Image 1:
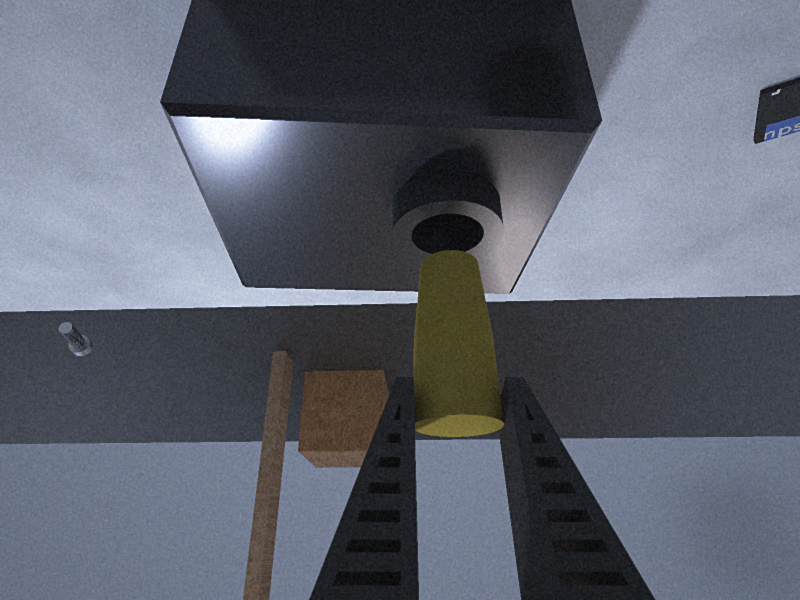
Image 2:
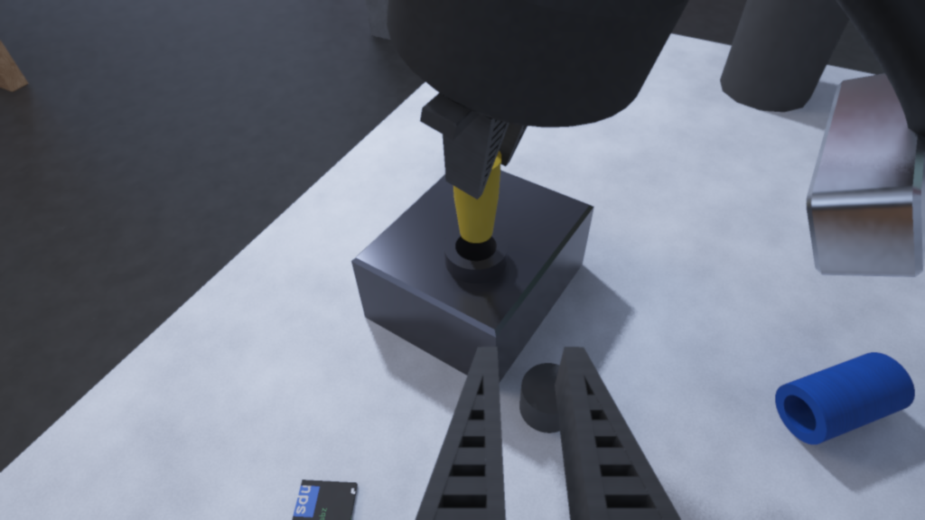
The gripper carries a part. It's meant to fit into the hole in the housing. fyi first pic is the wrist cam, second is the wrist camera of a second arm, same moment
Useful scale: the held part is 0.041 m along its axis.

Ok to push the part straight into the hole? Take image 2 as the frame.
Yes. It's lined up and straight, so slide it straight in.
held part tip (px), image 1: (449, 266)
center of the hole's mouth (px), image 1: (447, 235)
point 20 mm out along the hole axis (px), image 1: (451, 302)
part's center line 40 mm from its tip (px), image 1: (457, 421)
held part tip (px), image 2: (476, 231)
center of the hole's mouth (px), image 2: (475, 245)
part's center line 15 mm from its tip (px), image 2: (476, 206)
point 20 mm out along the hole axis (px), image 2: (475, 213)
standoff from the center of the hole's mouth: 9.6 mm
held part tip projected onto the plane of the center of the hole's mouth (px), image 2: (476, 246)
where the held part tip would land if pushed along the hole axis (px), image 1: (447, 235)
